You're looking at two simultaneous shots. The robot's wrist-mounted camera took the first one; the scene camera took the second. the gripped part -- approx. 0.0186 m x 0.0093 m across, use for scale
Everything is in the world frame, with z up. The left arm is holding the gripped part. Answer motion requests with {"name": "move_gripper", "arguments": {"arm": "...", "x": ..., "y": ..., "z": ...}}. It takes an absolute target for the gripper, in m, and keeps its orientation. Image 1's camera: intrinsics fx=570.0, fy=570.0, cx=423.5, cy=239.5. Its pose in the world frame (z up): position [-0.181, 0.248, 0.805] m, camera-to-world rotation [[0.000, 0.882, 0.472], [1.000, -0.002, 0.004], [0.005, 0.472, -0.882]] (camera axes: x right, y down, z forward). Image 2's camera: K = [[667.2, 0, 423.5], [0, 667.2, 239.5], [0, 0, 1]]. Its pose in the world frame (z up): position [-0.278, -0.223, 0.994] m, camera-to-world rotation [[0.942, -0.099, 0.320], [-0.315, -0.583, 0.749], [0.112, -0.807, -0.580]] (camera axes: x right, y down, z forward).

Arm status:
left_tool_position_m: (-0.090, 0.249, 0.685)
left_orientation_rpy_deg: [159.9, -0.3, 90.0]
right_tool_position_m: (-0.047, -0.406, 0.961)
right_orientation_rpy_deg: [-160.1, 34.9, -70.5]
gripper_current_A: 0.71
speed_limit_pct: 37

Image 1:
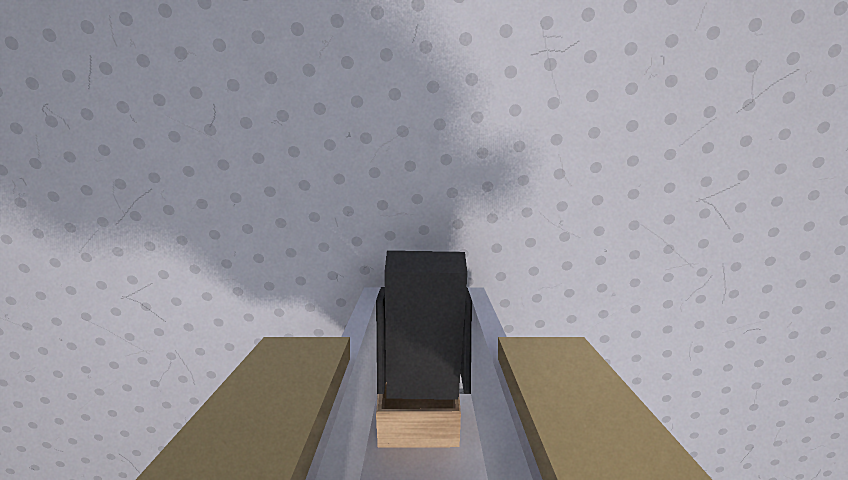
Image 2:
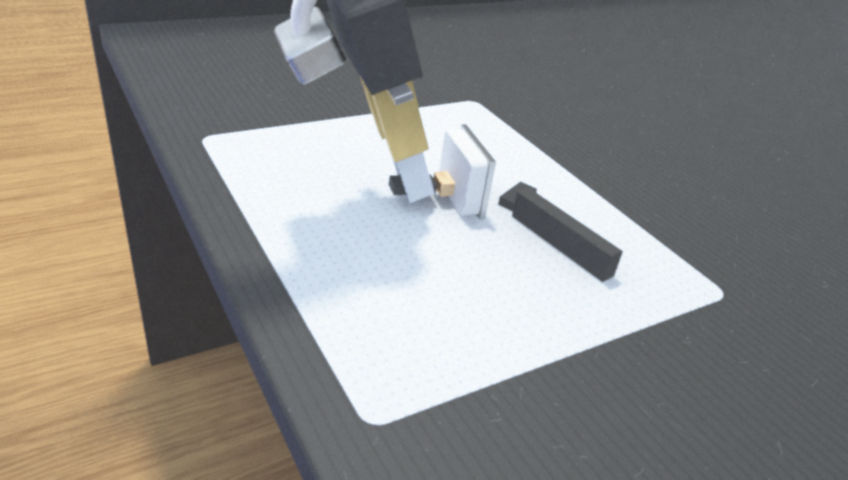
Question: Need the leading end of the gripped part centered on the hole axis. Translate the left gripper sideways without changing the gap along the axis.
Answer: {"name": "move_gripper", "arguments": {"arm": "left", "x": -0.090, "y": 0.248, "z": 0.685}}
